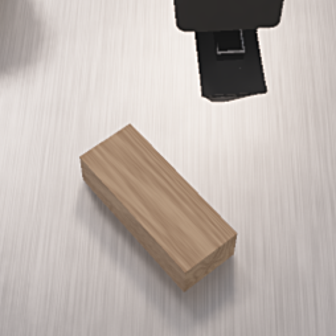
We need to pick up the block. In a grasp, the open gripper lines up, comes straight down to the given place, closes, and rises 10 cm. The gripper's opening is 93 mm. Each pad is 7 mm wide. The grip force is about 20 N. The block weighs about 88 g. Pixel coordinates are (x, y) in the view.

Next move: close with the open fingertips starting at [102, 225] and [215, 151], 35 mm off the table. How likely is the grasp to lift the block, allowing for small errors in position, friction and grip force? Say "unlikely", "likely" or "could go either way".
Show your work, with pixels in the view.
Way in: clear.
Between the pads: nothing. They close 4 mm short of it.
Answer: unlikely
